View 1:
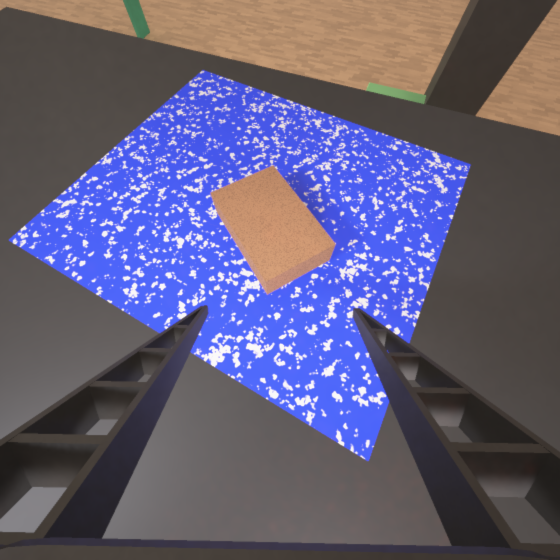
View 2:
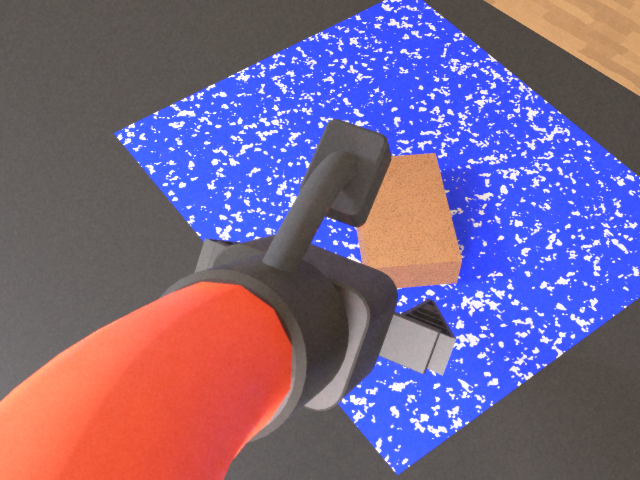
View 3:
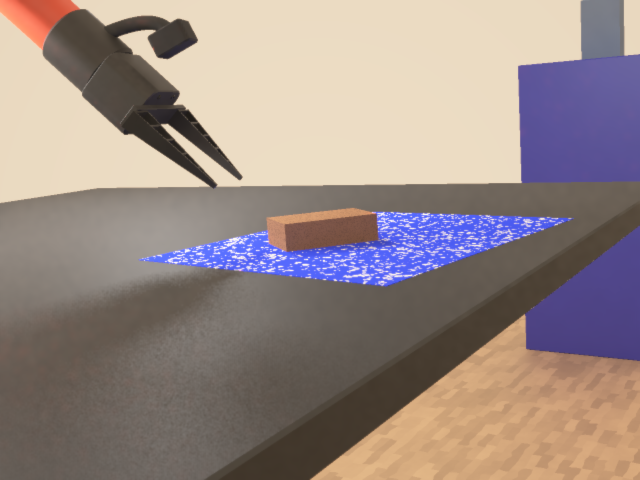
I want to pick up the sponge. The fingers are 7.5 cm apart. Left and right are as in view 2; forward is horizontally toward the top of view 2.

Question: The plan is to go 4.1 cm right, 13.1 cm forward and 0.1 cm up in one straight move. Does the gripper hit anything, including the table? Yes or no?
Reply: No
